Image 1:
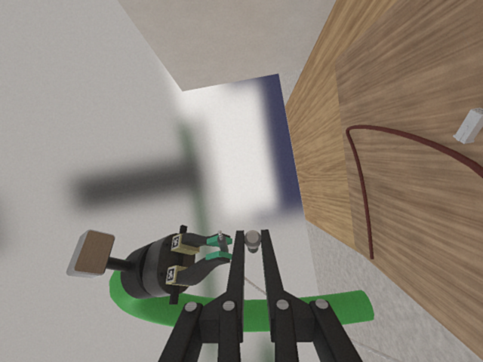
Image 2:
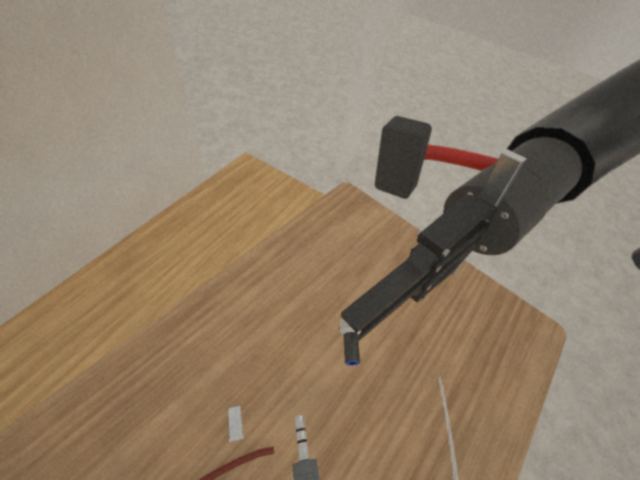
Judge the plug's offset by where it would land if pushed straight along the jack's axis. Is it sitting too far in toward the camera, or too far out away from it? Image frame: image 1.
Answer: Too far out away from it
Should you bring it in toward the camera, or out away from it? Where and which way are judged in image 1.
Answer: In toward the camera
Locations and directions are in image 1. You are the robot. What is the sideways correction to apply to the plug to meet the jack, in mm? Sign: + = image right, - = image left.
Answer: +23.2 mm
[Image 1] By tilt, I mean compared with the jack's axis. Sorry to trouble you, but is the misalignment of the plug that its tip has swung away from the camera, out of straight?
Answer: Yes
